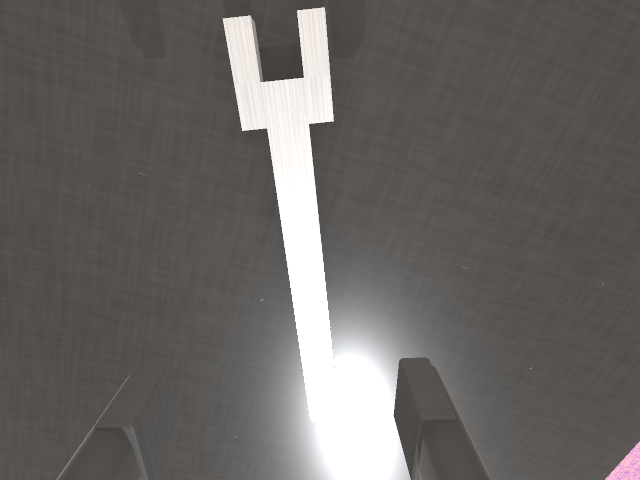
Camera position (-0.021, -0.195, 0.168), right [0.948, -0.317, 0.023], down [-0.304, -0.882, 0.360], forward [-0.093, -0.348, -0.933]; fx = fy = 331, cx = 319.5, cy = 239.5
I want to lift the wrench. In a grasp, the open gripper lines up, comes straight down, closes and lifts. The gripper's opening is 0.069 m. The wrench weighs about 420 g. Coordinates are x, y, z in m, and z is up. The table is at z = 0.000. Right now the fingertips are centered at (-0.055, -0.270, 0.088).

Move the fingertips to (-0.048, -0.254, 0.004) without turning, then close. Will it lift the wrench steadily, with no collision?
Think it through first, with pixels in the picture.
Open fingertips: (233, 243) and (363, 241)
Their height above the table: 0.004 m
Way in: clear.
The fingers overlap it by 0.007 m from their tips.
Width at the pads: 0.020 m
Once gripped, the pads press on it head-on.
Weight: about 420 g
Center of mass: (303, 243), 0.001 m horizontally from the middle of where it's gripped
The pads can hold that.
Answer: Yes.
